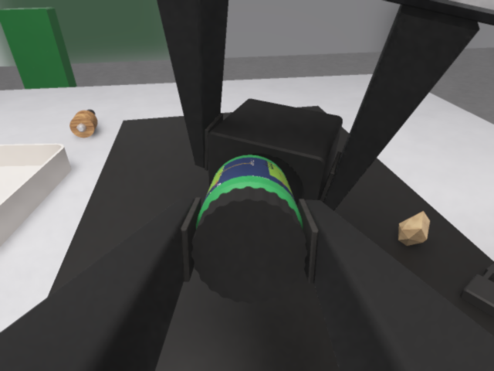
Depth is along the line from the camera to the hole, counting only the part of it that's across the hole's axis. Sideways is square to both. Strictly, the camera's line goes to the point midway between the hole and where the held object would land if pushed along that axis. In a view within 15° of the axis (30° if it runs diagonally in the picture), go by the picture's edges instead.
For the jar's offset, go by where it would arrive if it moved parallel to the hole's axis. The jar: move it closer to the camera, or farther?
Farther
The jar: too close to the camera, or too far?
Too close
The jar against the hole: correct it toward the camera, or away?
away
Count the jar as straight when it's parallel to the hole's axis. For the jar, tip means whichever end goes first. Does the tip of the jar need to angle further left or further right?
Further right
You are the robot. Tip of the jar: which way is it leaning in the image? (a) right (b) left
b
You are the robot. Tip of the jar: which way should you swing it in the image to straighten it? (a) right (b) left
a
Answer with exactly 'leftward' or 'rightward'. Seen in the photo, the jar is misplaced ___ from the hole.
leftward
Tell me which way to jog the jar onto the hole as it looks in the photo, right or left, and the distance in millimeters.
Right, 5 millimeters
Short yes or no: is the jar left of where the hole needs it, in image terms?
Yes
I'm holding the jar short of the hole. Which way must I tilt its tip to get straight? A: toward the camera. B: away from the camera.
A
